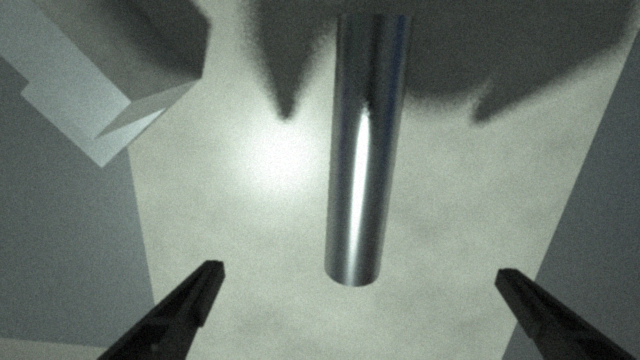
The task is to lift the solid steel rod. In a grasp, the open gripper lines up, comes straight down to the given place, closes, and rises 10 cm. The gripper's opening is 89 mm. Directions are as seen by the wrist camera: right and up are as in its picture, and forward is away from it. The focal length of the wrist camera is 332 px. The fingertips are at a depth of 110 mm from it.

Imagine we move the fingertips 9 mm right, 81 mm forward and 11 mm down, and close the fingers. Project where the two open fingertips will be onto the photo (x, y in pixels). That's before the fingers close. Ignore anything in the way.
(281, 249) and (436, 253)

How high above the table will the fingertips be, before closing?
17 mm

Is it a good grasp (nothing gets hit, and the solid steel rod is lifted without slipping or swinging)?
No

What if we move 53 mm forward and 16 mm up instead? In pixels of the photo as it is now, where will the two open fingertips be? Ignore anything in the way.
(255, 208) and (437, 212)

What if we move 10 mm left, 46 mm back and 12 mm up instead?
(106, 266) and (569, 279)

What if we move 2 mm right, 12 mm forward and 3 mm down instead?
(239, 268) and (483, 275)

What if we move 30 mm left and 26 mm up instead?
(135, 190) and (403, 195)

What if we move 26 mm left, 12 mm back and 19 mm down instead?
(125, 341) and (427, 352)

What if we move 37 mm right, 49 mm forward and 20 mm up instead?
(330, 200) and (518, 204)

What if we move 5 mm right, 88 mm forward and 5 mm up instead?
(275, 220) and (425, 224)
